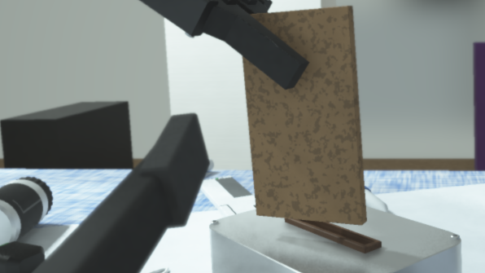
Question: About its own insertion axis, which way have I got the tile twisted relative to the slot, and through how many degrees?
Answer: Counterclockwise, through 25 degrees.
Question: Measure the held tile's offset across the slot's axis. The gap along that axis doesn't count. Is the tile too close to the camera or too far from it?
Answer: Too close
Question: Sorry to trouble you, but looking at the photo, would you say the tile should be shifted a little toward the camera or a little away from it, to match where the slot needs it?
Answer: away
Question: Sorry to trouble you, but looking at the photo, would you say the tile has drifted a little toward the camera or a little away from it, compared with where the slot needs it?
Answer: toward
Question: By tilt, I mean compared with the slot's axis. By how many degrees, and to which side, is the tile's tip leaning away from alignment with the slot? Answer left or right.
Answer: 2 degrees, right
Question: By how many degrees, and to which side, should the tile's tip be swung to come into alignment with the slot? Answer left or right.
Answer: 2 degrees, left
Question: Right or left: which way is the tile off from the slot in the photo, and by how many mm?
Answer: Left, 9 mm
